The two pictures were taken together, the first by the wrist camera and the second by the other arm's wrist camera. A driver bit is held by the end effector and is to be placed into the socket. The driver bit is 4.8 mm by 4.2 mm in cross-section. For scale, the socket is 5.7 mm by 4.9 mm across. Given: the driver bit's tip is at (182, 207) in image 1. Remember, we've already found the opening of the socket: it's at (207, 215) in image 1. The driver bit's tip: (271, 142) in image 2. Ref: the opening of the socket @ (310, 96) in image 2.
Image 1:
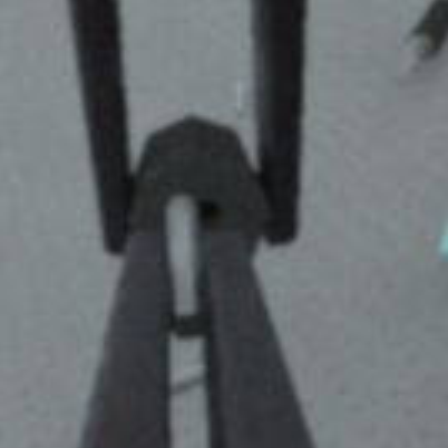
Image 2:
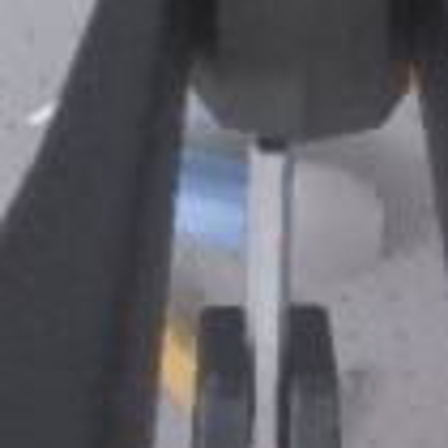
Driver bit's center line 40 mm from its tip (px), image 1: (186, 316)
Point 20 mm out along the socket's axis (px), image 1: (214, 256)
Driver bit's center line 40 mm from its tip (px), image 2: (264, 422)
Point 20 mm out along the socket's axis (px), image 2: (308, 254)
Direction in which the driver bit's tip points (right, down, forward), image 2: [0.02, -0.93, -0.36]
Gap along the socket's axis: 4.0 mm
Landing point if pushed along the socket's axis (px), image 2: (271, 108)
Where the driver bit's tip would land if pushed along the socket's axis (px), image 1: (181, 200)

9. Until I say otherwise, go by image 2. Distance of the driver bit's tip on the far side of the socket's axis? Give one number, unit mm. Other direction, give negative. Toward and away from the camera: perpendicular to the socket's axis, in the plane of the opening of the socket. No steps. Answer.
-2.9

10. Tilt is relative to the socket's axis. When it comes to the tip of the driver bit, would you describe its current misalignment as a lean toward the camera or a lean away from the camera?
Toward

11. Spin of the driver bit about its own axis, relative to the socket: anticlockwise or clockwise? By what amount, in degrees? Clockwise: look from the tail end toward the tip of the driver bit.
Unclear from this view: somewhere between 24° clockwise and 5° anticlockwise. A closer look or another angle would help.

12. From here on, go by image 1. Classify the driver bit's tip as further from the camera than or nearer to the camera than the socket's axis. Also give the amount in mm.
Nearer, 3.2 mm

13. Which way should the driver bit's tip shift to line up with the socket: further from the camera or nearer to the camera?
Further
